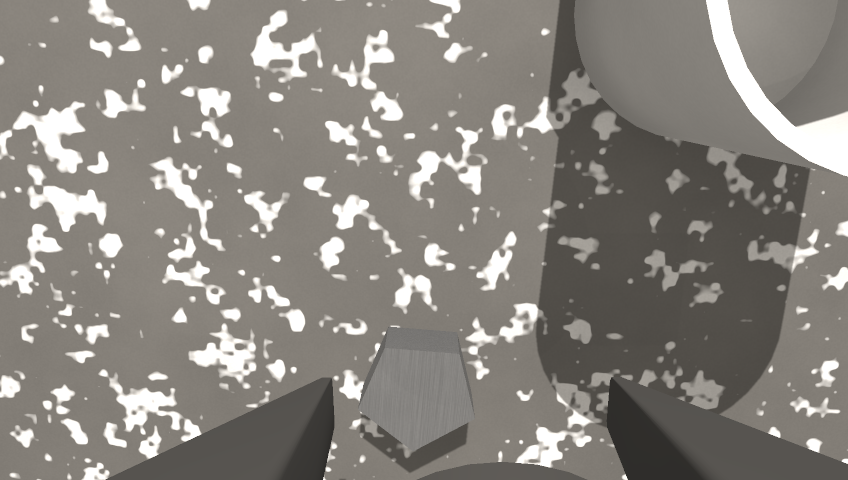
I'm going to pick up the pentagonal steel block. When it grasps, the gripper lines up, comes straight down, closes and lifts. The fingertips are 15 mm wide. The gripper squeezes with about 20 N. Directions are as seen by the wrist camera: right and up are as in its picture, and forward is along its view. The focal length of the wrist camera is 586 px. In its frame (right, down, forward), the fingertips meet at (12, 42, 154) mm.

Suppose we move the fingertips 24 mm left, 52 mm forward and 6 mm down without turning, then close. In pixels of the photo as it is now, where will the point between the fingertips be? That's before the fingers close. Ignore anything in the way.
(390, 376)

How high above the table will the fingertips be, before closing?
14 mm

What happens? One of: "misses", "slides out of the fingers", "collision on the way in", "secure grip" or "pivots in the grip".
secure grip

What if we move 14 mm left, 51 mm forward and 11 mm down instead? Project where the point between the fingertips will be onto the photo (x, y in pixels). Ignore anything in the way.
(417, 393)

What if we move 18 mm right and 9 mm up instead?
(538, 366)

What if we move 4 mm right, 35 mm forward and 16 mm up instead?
(474, 320)
